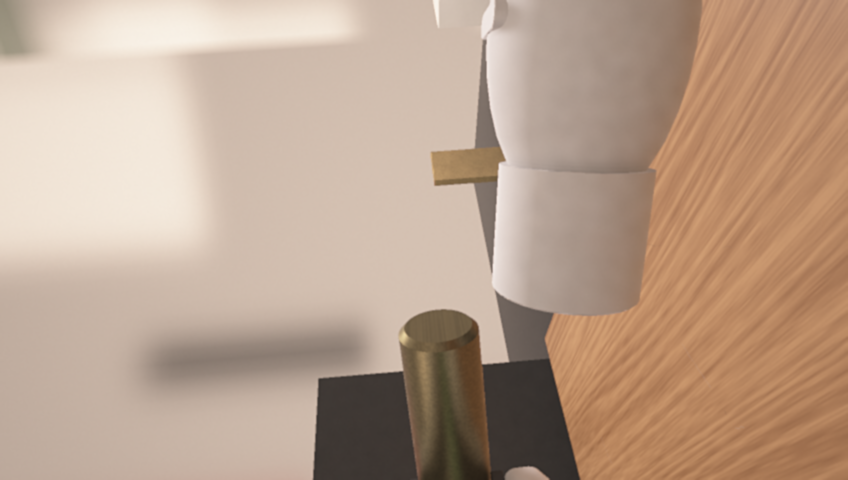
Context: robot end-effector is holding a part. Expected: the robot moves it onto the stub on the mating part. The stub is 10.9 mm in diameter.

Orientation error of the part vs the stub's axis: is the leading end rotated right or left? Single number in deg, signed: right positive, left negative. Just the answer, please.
-7
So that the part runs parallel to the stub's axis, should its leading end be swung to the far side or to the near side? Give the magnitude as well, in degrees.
far side, 6 deg
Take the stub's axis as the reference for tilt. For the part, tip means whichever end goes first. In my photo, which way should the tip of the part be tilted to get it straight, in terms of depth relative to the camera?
Away from the camera
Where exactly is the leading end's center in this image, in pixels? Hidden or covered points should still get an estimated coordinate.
(563, 289)
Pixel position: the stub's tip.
(437, 324)
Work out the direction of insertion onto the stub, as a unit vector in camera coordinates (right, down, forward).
[0.11, 0.94, 0.31]
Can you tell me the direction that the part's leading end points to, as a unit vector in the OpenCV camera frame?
[-0.02, 0.97, 0.23]
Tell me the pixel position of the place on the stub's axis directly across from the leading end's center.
(434, 298)
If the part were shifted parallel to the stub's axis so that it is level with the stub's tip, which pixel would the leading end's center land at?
(563, 317)
